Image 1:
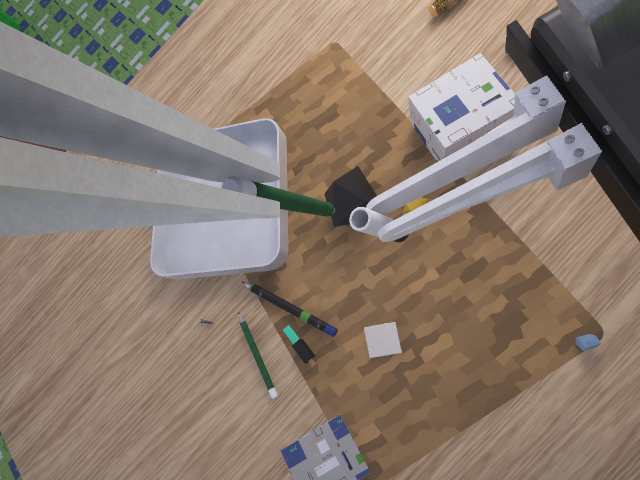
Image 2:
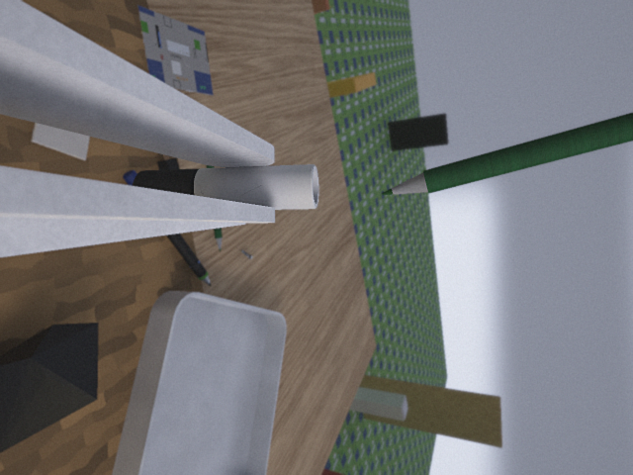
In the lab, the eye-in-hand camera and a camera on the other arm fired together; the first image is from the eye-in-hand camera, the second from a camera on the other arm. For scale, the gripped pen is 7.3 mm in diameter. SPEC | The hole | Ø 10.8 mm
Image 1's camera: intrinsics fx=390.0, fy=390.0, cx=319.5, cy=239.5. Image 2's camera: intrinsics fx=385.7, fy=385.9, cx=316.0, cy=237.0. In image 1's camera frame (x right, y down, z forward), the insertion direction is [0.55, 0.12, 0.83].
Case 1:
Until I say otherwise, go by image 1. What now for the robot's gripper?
Swing the gripped pen's back end 16° away from the viewer, pivoting on its leading end. Move the gripped pen 0.0040 m toward the viewer. Then push it straight in.
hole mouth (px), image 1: (359, 218)
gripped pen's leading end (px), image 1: (335, 211)
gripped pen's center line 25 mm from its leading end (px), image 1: (319, 207)
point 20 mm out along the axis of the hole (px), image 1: (342, 212)
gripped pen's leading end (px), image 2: (381, 194)
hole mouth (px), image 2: (315, 186)
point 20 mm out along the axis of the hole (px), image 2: (379, 185)
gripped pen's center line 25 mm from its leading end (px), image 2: (463, 172)
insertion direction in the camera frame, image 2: [-0.99, 0.01, 0.16]
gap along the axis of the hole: 0.0208 m
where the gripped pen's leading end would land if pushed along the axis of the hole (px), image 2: (317, 195)
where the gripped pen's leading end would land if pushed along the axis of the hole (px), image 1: (353, 217)
